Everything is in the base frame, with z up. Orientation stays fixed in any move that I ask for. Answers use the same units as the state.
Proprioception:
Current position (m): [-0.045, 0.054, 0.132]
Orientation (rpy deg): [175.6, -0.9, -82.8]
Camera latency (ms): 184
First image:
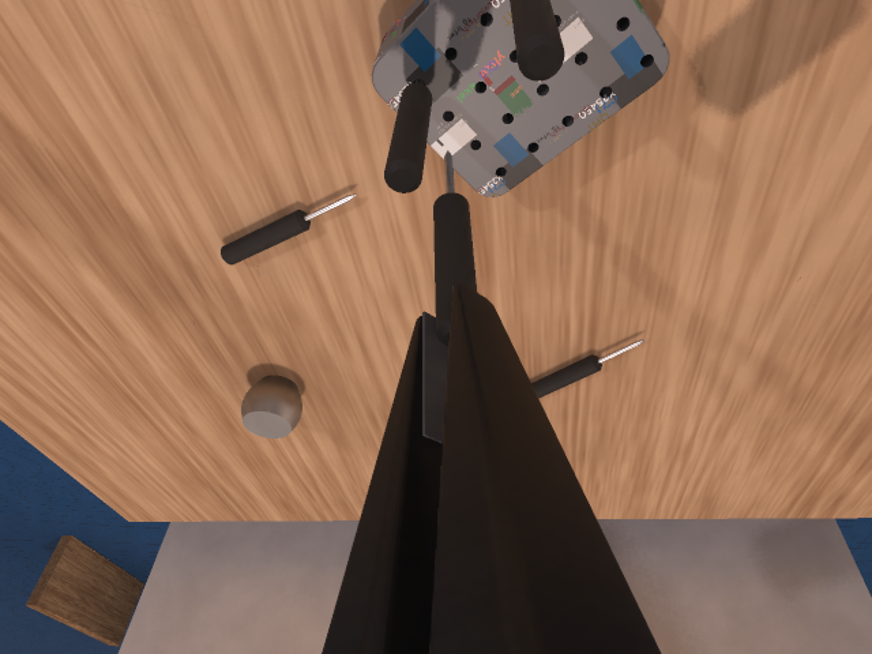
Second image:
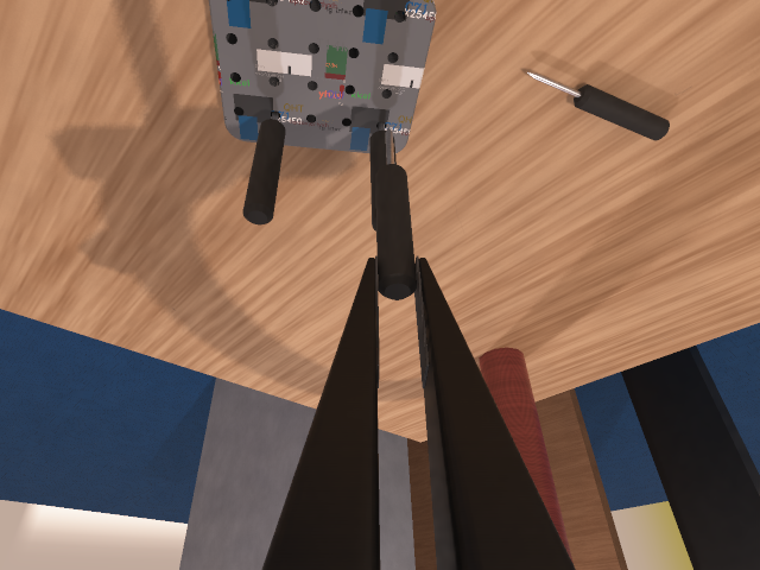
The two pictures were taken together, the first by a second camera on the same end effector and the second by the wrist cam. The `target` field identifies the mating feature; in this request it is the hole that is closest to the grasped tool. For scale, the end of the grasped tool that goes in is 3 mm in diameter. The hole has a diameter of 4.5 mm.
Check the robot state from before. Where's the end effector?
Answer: [-0.045, 0.054, 0.132]
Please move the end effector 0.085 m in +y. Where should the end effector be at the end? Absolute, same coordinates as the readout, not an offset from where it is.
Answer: [-0.045, 0.139, 0.132]
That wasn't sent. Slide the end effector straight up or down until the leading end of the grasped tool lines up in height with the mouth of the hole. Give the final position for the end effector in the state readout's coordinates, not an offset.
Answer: [-0.045, 0.054, 0.106]
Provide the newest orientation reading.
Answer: [175.6, -0.9, -82.8]
